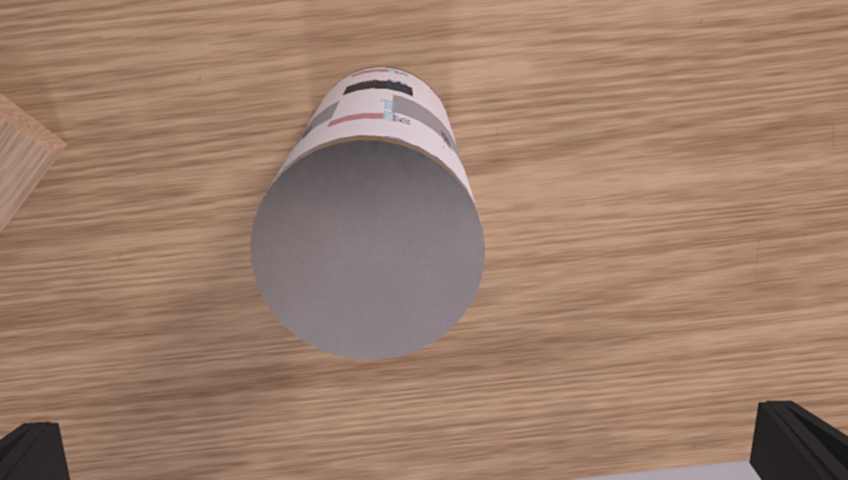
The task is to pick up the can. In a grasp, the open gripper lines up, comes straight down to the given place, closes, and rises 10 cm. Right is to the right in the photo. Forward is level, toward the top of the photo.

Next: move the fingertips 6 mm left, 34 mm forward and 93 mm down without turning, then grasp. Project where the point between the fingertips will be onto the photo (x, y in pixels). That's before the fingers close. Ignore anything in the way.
(383, 95)

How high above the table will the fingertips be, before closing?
111 mm

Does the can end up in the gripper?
No
